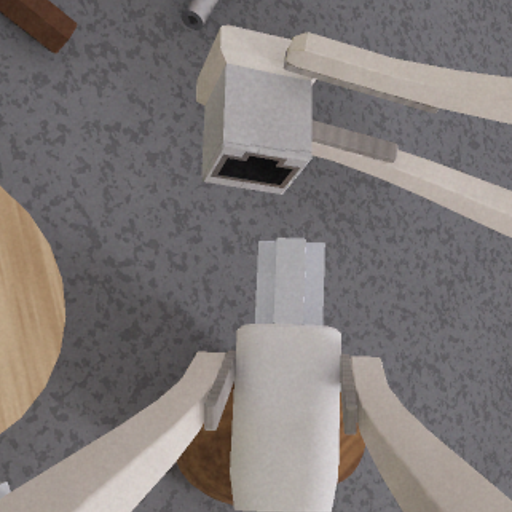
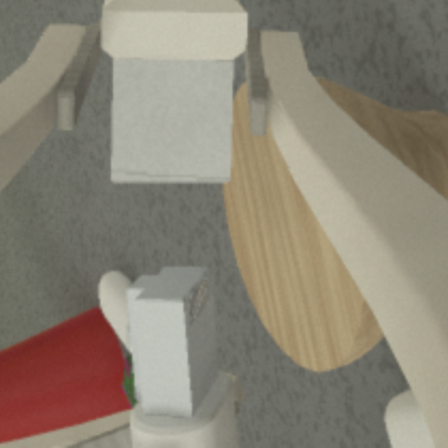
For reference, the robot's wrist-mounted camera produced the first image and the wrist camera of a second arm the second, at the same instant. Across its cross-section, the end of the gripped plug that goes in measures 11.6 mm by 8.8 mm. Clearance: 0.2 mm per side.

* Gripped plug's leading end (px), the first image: [292, 246]
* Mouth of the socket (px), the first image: [254, 171]
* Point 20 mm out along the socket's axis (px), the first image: [252, 277]
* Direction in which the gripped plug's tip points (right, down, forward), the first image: [0.03, -0.97, 0.22]
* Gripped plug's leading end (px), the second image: [173, 282]
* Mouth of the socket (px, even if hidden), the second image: [169, 167]
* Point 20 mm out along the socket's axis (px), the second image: [166, 311]
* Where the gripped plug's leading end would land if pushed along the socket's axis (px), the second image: [175, 182]
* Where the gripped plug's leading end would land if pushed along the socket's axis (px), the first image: [292, 179]

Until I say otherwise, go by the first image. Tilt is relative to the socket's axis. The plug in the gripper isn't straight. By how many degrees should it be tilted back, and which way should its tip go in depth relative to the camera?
6°, tip away from the camera

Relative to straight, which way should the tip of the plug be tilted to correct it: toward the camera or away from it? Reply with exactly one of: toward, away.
away

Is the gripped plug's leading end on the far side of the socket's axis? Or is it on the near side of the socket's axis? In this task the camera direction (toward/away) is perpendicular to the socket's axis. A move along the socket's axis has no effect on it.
Far side

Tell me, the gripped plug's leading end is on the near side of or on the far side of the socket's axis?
Far side

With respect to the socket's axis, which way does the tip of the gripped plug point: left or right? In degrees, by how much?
1° right

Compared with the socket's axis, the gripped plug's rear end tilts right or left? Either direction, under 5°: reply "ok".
ok

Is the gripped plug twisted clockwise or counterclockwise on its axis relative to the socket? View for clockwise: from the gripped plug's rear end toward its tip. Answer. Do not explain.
Counterclockwise

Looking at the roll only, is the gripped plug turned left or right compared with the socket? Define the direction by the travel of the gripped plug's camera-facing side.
Left

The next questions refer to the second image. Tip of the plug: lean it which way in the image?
Right

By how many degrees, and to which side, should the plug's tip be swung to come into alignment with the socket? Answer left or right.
6 degrees, right
